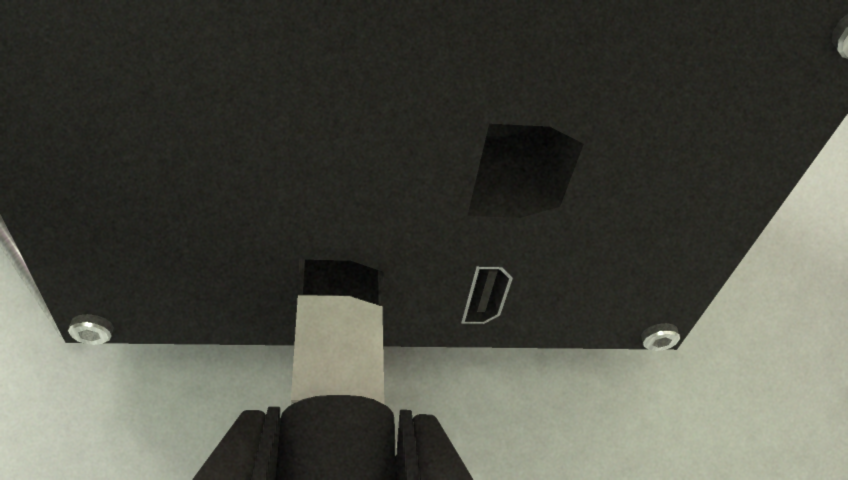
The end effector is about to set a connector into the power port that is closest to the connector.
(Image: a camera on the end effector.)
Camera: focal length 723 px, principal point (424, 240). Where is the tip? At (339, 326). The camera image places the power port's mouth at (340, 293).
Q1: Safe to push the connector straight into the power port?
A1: Yes. It's lined up and straight, so guide it straight in.
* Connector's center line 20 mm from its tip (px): (336, 452)
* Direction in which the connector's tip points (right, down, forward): [-0.05, -0.77, 0.64]
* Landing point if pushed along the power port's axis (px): (340, 293)
